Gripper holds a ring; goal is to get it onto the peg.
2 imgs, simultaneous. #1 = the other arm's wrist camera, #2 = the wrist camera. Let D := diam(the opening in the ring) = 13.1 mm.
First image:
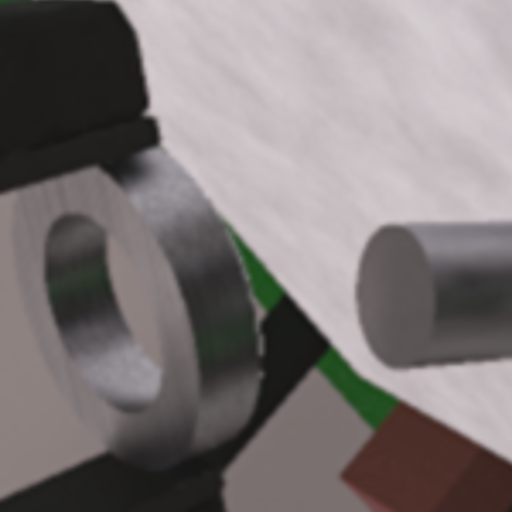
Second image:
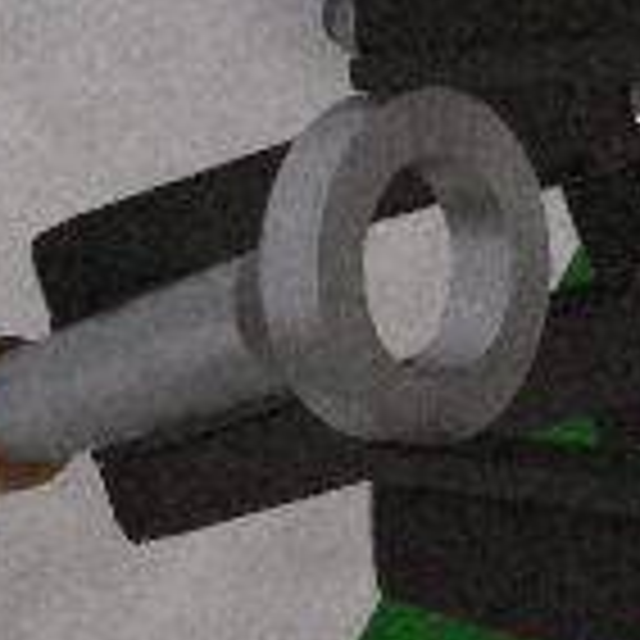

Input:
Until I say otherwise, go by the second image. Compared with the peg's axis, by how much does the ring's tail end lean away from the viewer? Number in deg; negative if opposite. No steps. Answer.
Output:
+6

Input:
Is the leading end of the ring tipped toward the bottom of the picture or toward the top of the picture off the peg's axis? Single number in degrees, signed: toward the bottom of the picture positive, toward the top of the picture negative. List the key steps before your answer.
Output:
Leading end at [380, 264]
10 mm back along its center line: [515, 267]
If it were straight, that would be at [490, 223]
The difference has a component of 49.9 px toward the bottom of the picture
At about 18.09 px/mm, that's 49.9 / 18.09 = 2.8 mm
Its tail end leans asin(2.8 / 10) = 16° that way, so its leading end points toward the top of the picture
So: -16

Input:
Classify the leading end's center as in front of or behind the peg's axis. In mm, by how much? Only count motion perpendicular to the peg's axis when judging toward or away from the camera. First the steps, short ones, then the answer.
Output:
The second image: leading end at [380, 264], peg at [295, 312]
The first image: leading end at [163, 290], peg at [393, 296]
Let g be the gap along the axis, d the offset away from the second image's camera, and s the offset downward in the second image
s ≈ -1.1 mm
In the second image it looks 5.7 mm out along the axis: 0.61 g + 0.79 d + 0.01 s = 5.7
In the first image it looks 14.6 mm out along the axis: 0.84 g - 0.54 d + 0.02 s = 14.6
Solving: g = 14.7 mm, d = -4.2 mm
So: 4.2 mm in front

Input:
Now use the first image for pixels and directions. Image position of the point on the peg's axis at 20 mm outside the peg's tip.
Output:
[108, 312]

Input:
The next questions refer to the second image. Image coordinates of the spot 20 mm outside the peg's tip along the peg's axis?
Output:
[491, 243]

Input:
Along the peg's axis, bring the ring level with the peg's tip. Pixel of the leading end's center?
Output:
[244, 314]

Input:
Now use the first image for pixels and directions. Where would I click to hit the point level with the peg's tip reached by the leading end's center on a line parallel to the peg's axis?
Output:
[361, 280]

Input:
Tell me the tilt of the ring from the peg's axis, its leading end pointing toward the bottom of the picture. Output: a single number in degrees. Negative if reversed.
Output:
-16
